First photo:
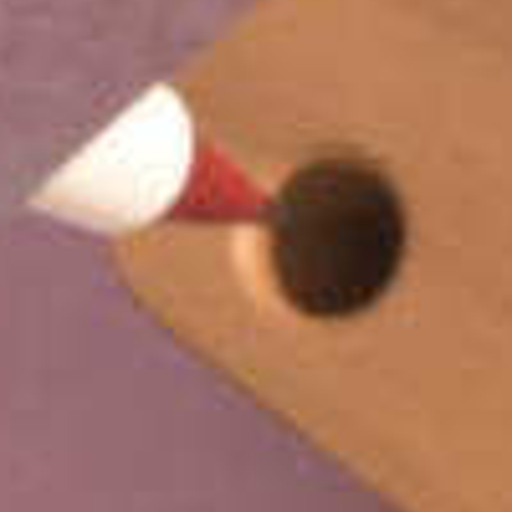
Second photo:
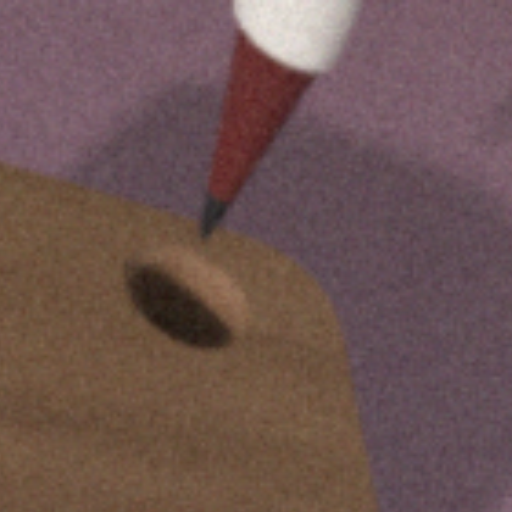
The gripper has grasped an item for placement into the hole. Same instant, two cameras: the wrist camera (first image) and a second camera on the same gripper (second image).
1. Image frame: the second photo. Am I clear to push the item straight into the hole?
No. Move the item 1 mm right. Then slide it straight in.
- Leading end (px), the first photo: x=283, y=219
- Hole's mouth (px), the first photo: x=319, y=235
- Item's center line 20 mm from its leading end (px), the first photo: x=137, y=160
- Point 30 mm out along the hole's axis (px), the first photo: x=105, y=146
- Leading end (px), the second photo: x=203, y=237
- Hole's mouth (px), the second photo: x=187, y=296
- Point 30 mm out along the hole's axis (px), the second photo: x=298, y=28
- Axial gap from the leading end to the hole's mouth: 8 mm
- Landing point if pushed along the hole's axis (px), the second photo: x=179, y=295
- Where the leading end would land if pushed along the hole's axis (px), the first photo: x=330, y=239
